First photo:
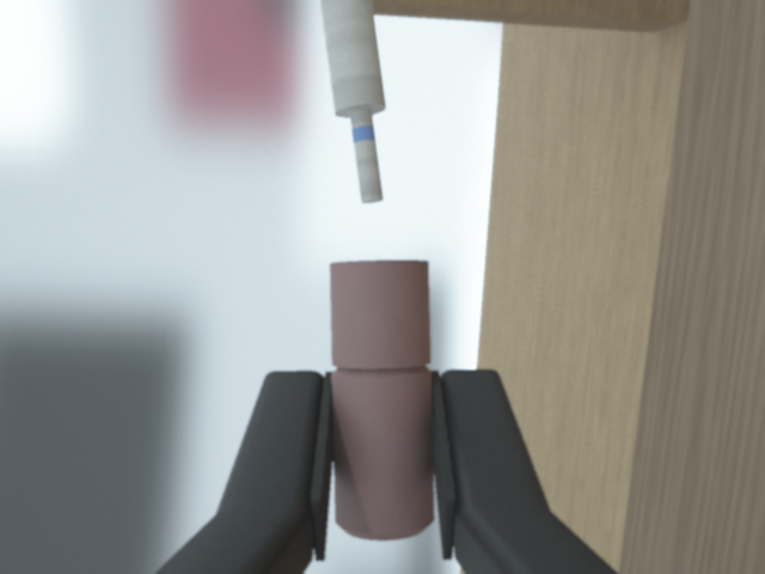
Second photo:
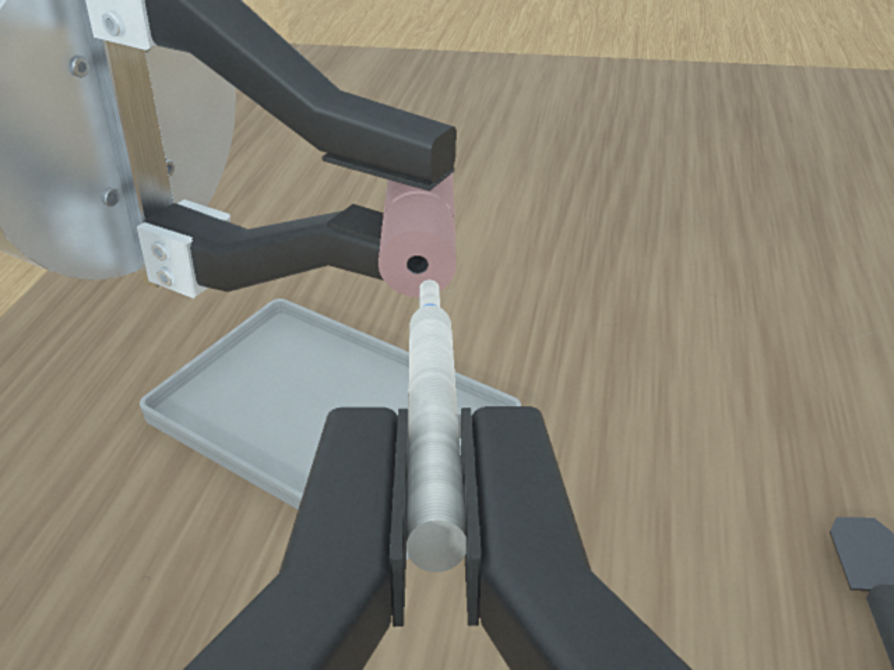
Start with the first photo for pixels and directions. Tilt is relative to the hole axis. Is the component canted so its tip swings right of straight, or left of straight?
Right
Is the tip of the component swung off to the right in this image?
Yes.
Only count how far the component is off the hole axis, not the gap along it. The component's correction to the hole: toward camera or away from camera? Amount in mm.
Toward camera, 2 mm.
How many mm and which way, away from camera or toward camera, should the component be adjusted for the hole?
2 mm toward the camera.
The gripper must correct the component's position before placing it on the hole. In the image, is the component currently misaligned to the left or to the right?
To the left
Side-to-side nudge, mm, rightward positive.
1 mm
